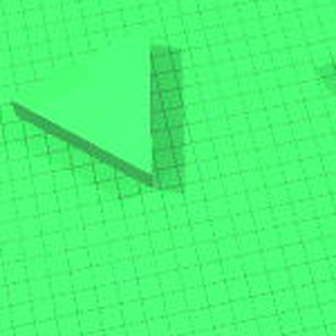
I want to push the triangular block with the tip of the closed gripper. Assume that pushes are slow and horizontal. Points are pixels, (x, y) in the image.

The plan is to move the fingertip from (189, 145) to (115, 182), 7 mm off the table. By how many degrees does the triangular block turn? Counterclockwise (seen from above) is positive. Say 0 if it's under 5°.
-37

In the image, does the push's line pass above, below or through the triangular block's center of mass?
Below it

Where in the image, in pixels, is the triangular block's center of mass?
(104, 106)
